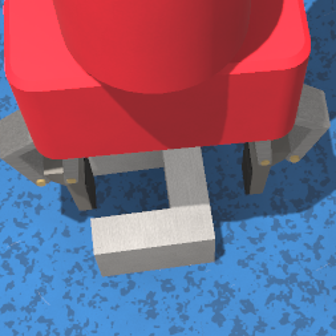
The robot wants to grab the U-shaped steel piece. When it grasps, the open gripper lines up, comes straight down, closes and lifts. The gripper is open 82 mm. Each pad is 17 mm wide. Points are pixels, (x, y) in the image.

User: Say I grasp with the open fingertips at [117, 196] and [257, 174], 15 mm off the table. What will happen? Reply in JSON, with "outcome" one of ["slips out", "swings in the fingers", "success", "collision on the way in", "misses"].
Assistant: {"outcome": "success"}
